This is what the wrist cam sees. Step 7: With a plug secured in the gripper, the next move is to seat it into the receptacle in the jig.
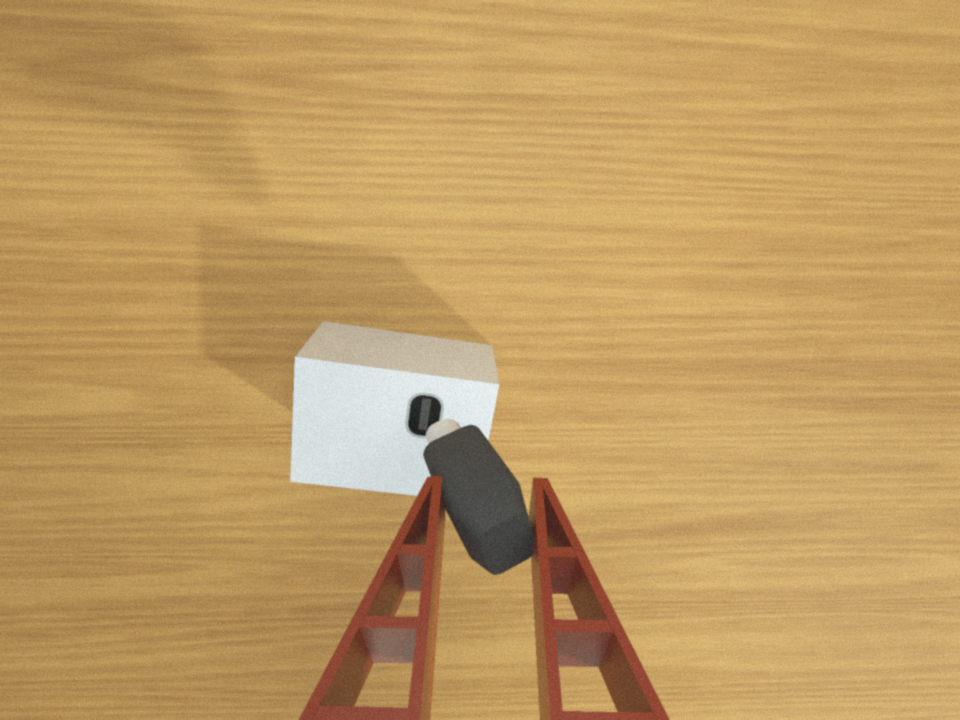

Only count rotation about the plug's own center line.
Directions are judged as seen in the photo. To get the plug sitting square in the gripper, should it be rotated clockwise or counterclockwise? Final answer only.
Clockwise
